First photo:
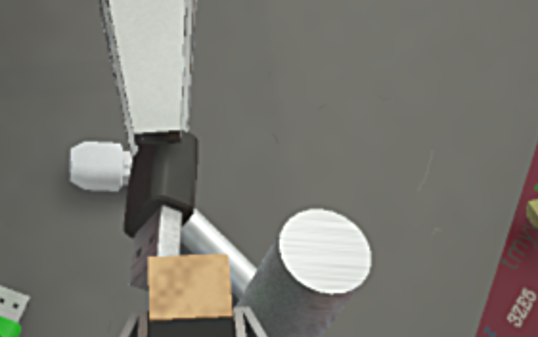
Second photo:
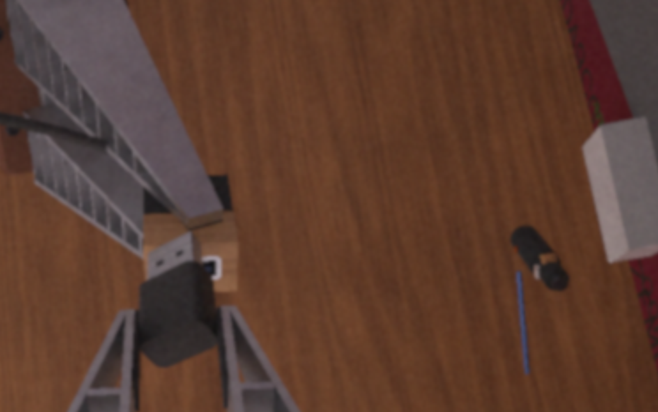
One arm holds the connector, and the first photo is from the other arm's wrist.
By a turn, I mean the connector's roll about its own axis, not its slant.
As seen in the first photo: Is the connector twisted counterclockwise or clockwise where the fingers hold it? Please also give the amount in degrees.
clockwise, 30.5°
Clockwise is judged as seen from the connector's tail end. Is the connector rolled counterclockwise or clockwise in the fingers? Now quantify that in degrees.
counterclockwise, 30.5°
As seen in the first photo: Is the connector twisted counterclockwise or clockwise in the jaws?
clockwise
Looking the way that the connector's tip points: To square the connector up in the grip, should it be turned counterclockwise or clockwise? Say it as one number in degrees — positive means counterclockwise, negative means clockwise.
-30.5
